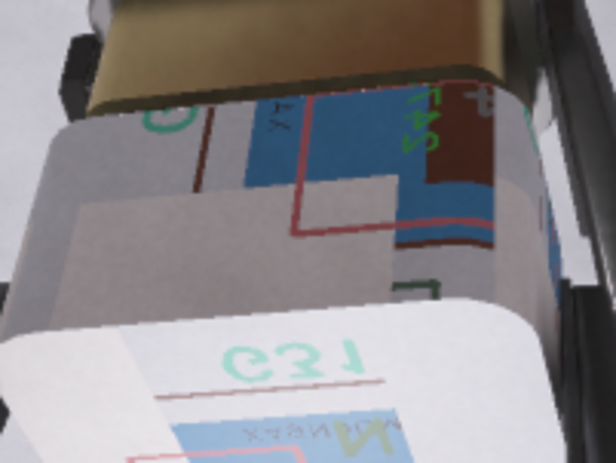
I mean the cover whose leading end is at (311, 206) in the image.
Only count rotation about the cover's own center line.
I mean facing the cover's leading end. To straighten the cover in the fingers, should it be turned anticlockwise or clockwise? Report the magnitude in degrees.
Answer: Anticlockwise, 8 degrees

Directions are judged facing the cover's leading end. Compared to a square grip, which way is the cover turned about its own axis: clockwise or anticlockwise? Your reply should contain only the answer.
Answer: Clockwise

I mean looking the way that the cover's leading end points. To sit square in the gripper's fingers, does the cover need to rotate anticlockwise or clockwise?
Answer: Clockwise
